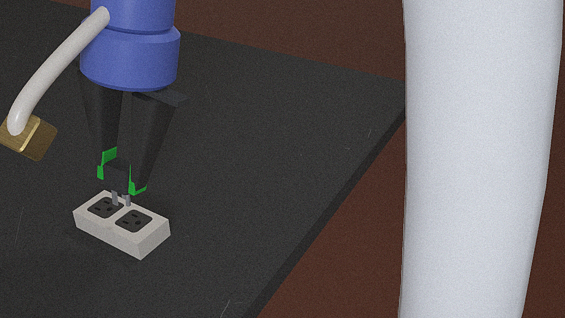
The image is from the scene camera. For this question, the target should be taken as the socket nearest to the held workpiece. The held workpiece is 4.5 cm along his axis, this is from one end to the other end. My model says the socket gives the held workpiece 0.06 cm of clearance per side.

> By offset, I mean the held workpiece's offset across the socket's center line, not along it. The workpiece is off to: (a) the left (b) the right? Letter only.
a
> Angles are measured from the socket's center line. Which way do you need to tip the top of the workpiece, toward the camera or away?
toward
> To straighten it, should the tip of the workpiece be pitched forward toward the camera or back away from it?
The tip should be pitched back away from the camera.
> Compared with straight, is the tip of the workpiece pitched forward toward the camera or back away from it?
The tip is pitched forward toward the camera.
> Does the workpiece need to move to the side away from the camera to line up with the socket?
Yes
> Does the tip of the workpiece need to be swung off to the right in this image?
Yes.
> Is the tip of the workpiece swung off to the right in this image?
No.
